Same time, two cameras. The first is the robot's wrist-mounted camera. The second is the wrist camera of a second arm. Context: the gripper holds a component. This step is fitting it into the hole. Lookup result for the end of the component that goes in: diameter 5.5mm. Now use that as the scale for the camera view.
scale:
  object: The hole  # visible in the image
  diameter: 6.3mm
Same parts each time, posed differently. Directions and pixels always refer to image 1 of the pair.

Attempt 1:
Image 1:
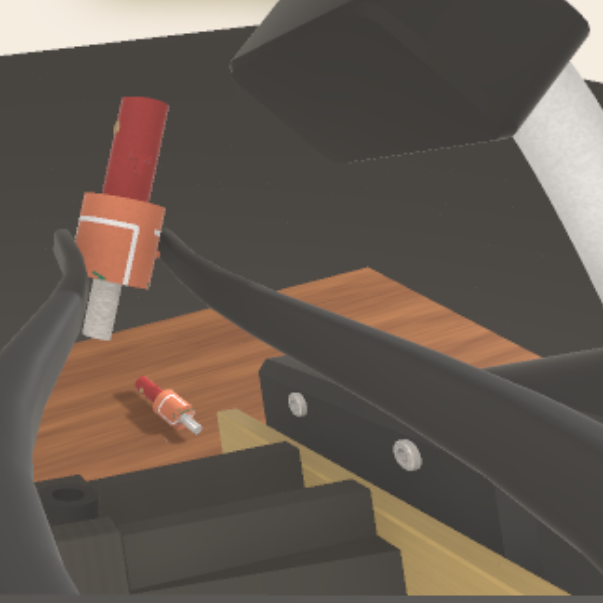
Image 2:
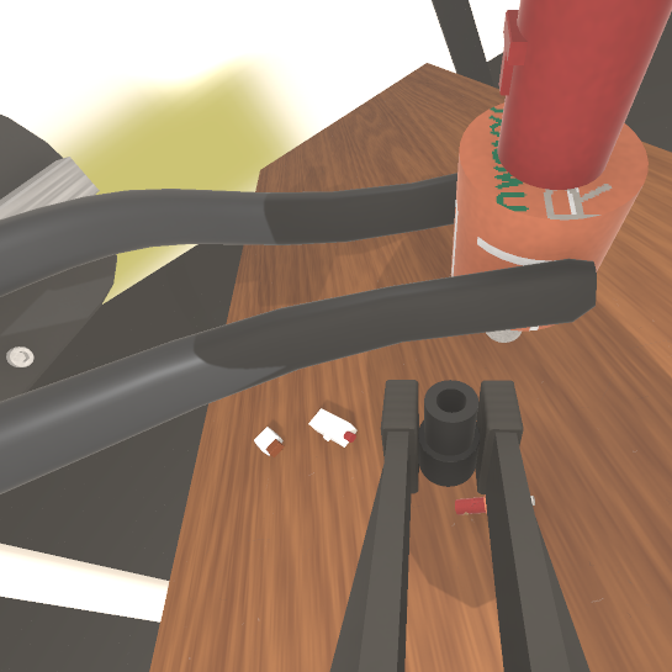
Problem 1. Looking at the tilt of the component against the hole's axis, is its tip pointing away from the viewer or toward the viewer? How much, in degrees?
3 deg toward

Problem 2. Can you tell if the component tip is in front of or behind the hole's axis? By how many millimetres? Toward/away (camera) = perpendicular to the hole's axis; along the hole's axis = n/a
7.7 mm behind

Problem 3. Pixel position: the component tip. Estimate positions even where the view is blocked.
(96, 337)

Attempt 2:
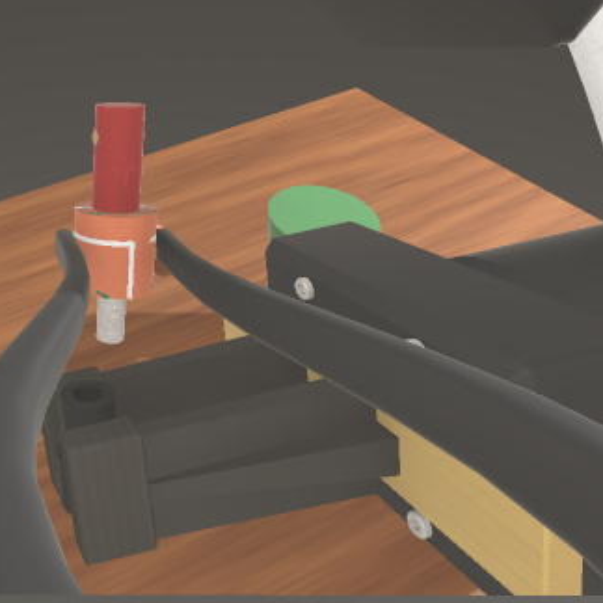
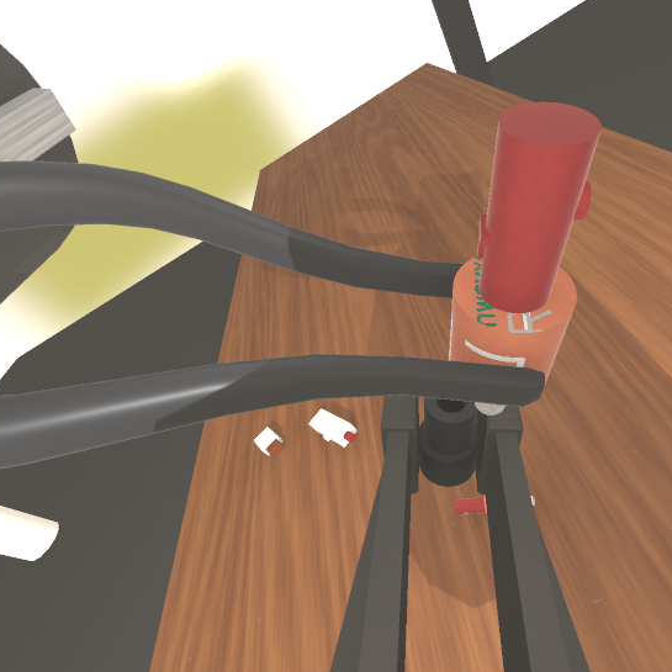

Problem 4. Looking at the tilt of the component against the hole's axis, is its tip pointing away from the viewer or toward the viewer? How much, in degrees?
1 deg toward

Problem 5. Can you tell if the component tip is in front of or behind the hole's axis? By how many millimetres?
8.0 mm behind

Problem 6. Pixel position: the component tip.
(109, 338)

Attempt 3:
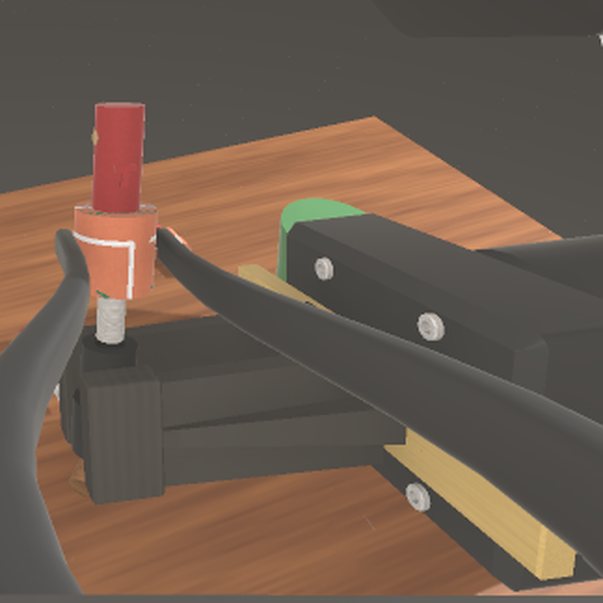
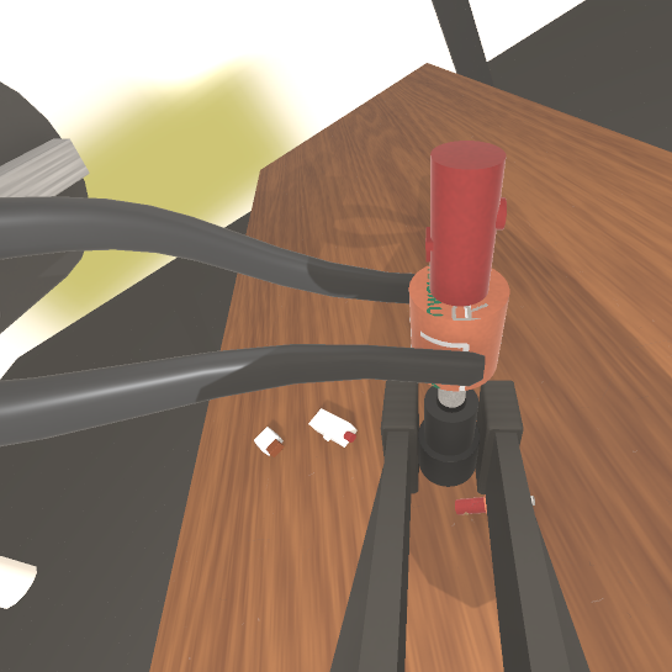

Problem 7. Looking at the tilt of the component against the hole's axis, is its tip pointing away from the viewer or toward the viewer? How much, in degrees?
0 deg

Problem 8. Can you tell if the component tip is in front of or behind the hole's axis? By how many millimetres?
0.0 mm

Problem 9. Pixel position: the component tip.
(109, 338)

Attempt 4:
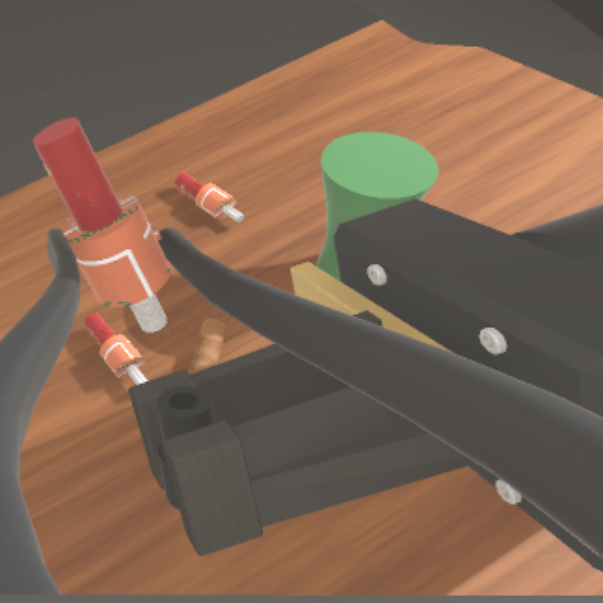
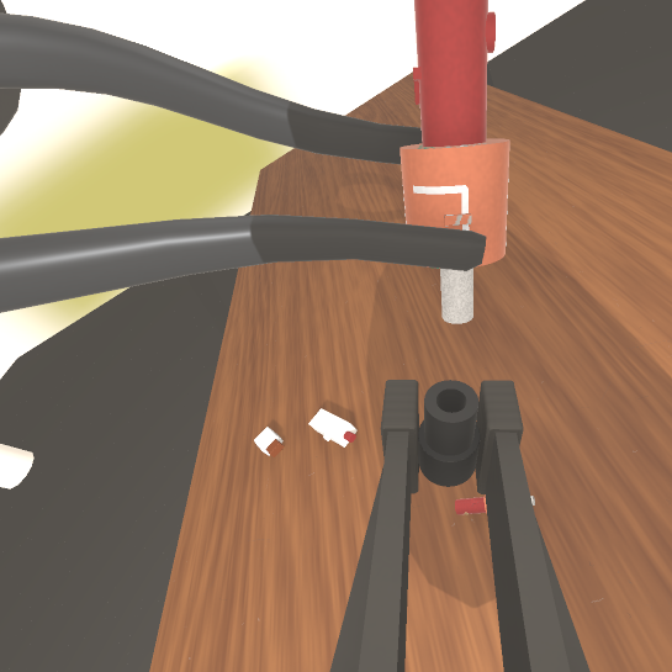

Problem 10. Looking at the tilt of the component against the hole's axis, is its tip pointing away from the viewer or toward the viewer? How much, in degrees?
8 deg away

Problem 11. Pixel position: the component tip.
(154, 323)
